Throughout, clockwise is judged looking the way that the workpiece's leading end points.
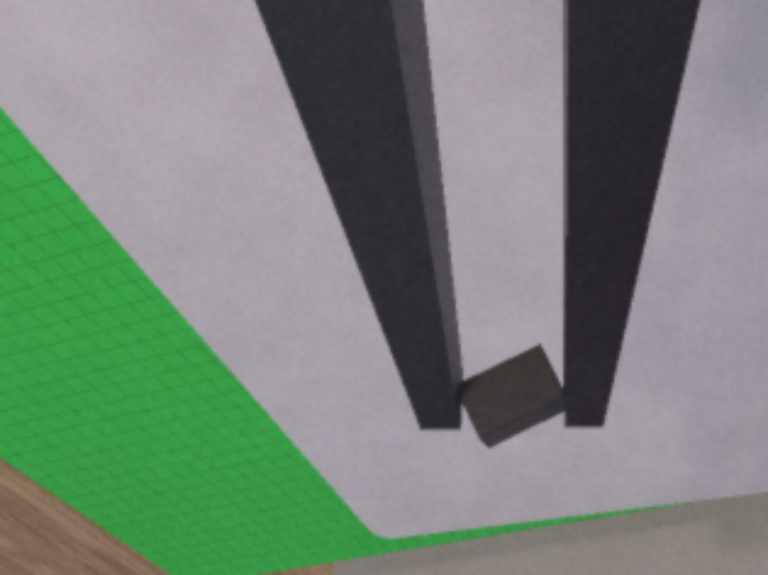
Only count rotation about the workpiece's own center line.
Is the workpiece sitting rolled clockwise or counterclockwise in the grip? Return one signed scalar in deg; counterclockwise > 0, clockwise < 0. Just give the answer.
25
